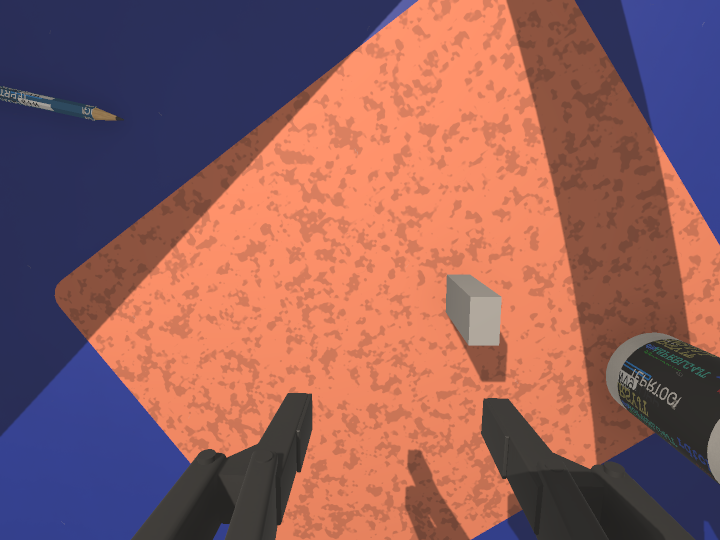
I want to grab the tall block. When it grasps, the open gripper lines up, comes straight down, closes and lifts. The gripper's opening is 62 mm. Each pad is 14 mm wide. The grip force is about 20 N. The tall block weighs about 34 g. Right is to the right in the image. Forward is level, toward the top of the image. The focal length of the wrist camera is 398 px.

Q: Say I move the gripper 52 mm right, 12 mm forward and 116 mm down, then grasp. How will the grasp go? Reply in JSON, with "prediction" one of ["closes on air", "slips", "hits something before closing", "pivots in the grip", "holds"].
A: {"prediction": "holds"}

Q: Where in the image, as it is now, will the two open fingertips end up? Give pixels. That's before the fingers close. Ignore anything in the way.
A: [418, 303] and [515, 305]

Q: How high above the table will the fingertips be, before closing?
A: 45 mm

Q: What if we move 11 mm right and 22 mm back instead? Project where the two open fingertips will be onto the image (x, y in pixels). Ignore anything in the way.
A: [341, 465] and [507, 470]

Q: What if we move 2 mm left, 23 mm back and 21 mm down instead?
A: [315, 435] and [460, 439]

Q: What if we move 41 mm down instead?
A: [326, 366] and [458, 370]

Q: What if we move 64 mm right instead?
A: [487, 414] and [661, 418]
